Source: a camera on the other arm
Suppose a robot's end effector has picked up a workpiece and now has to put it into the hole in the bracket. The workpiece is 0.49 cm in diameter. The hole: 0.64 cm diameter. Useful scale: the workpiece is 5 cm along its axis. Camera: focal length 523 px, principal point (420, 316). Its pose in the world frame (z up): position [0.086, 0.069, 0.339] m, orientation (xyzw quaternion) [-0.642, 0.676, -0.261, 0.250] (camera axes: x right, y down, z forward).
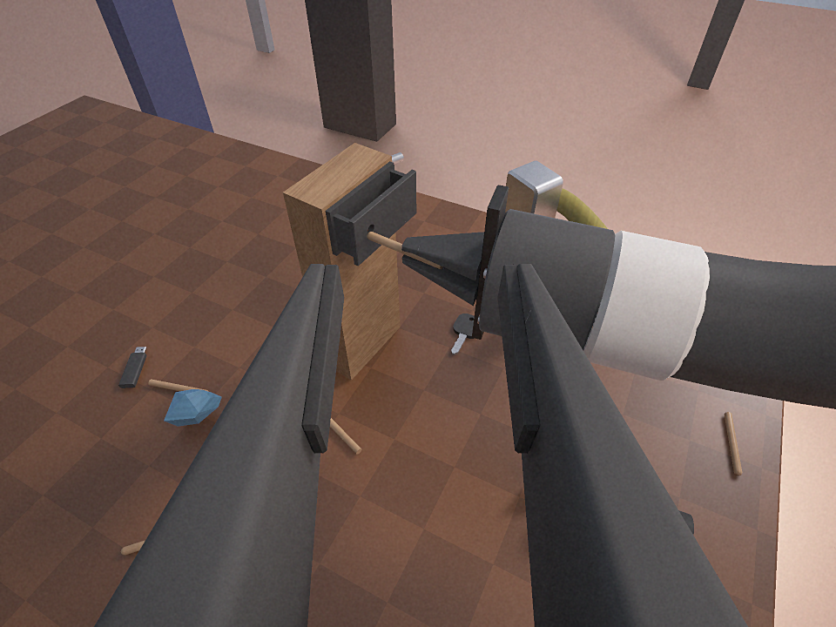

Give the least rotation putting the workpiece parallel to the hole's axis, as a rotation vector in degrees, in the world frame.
[0, 0, -2]
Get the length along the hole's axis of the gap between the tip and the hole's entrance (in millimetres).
1.3
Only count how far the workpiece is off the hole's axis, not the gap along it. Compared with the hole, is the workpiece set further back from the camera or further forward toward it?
Further forward
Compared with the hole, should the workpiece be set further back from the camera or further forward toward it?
Further back
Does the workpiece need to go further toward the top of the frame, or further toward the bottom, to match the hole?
Further toward the top
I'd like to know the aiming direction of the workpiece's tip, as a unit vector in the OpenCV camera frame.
[-0.85, -0.39, 0.35]
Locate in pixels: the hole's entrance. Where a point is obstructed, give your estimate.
(371, 229)
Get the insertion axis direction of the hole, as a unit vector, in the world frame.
[0.59, 0.80, 0.00]
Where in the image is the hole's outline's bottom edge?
(368, 234)
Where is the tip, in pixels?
(367, 234)
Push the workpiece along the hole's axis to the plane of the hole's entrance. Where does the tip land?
(366, 233)
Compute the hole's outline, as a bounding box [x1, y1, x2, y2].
[367, 224, 374, 234]
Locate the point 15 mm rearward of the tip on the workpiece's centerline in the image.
(389, 243)
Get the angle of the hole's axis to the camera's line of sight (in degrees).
59.2
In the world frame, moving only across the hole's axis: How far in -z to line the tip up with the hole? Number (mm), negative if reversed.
0.1
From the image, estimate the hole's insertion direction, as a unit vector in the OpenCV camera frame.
[-0.83, -0.41, 0.37]
